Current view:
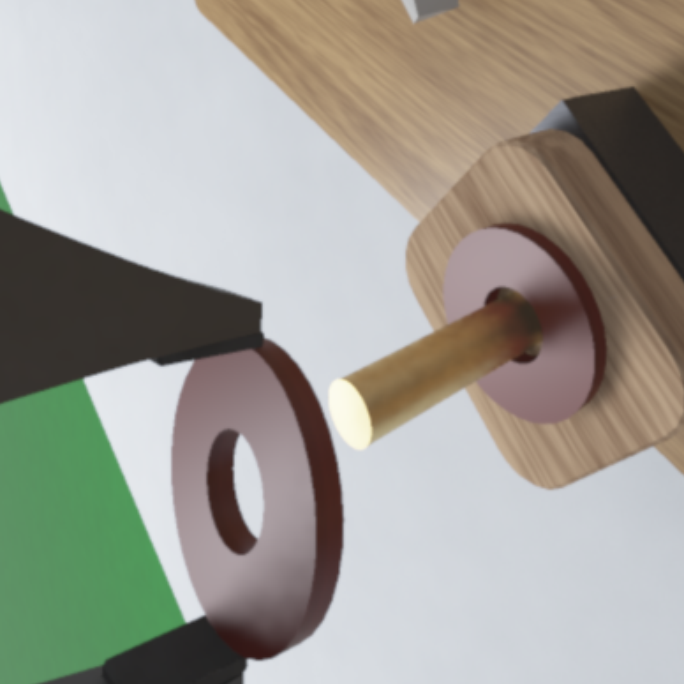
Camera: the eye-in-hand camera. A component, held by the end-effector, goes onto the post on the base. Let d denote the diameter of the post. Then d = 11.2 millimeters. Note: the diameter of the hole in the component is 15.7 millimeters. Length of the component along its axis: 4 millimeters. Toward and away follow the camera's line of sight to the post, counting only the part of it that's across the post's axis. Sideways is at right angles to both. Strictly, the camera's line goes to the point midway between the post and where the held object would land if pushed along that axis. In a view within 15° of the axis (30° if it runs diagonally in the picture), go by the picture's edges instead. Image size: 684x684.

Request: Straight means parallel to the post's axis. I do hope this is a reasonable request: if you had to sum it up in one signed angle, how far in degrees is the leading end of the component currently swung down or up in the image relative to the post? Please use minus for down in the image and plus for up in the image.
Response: -10°
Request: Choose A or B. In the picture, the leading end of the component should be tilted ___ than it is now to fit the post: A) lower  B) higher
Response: B
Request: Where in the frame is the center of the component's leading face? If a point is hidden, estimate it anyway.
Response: (261, 481)
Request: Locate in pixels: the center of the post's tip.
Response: (349, 414)
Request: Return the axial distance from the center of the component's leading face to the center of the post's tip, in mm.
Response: 18
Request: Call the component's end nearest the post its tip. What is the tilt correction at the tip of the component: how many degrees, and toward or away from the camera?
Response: 7° toward the camera
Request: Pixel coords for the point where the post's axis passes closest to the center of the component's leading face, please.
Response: (247, 470)
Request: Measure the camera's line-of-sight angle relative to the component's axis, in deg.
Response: 62
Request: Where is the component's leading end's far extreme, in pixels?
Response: (202, 509)
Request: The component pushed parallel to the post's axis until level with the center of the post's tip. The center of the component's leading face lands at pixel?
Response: (364, 422)
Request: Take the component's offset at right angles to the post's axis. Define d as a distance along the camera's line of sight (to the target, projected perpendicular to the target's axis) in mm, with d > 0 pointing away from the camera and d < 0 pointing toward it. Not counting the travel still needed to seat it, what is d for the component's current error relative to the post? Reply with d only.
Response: -3
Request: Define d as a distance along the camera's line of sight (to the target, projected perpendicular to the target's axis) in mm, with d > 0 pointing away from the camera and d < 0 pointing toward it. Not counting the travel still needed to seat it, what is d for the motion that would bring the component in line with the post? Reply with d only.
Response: 3
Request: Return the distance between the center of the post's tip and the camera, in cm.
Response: 13.0 cm
